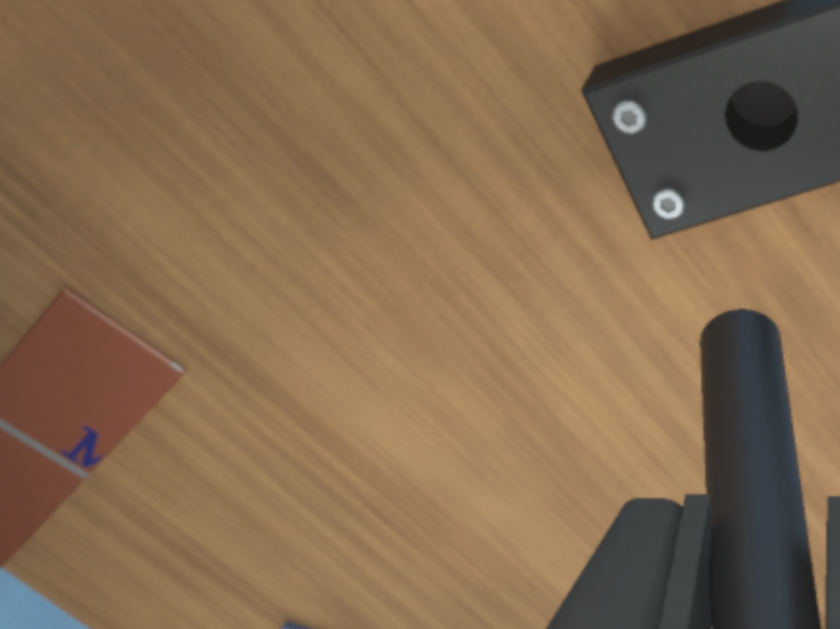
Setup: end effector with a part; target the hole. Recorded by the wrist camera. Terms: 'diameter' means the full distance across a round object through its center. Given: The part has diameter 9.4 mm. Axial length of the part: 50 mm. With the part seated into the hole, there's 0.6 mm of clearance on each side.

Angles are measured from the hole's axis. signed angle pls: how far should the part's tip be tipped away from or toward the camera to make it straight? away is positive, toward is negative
+4.5°

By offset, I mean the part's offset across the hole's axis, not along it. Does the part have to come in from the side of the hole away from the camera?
Yes

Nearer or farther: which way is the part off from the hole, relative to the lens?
Farther

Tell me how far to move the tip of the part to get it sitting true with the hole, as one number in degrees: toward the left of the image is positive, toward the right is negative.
-7.7°

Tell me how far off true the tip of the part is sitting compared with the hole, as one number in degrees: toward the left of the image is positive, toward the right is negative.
7.7°
